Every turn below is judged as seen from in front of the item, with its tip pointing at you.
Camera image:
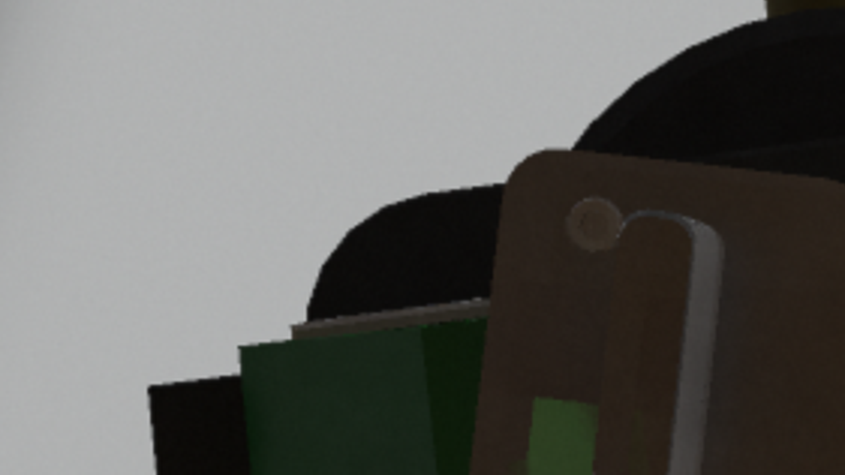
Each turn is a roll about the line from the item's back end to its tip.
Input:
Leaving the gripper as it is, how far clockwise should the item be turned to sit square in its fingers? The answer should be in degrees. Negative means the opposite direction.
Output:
-14
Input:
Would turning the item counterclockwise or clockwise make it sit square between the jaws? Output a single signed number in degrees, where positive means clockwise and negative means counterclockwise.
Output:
-14
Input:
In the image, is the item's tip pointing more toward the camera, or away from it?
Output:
Toward
